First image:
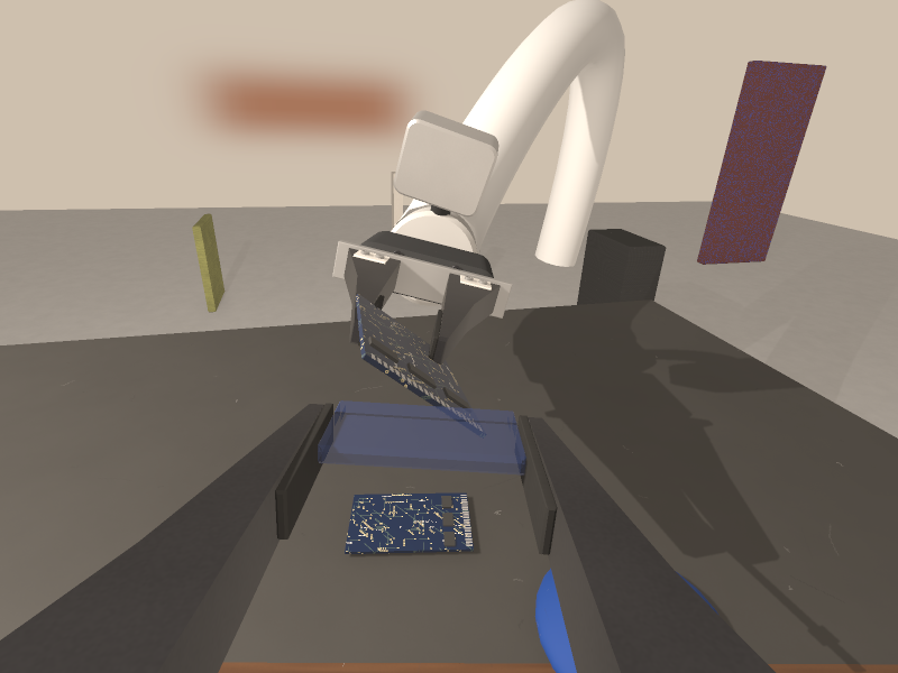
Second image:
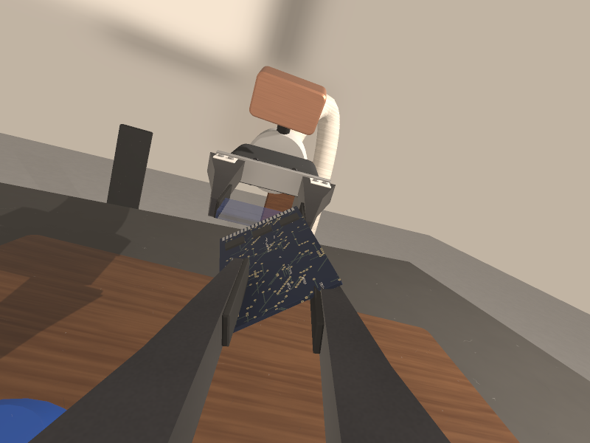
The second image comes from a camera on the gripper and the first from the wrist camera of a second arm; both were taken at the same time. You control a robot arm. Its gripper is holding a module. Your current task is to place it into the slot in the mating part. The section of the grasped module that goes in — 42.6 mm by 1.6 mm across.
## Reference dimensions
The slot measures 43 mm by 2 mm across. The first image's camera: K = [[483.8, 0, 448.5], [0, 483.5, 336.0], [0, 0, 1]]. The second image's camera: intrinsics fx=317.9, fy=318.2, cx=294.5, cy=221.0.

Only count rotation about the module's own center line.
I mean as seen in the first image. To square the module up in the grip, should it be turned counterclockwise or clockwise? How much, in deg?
counterclockwise, 25 deg
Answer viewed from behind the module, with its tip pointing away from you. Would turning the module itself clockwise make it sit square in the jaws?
yes
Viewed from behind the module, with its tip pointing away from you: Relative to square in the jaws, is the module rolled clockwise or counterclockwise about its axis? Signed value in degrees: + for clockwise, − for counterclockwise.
-25
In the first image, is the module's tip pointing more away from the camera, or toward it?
toward
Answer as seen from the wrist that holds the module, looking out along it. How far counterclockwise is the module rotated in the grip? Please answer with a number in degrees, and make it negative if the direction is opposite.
25
